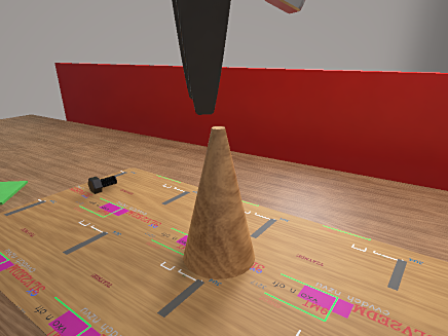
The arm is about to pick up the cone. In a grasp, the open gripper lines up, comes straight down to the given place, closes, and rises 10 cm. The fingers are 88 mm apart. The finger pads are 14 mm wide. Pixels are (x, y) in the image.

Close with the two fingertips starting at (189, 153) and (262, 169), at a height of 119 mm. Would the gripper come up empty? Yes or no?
No
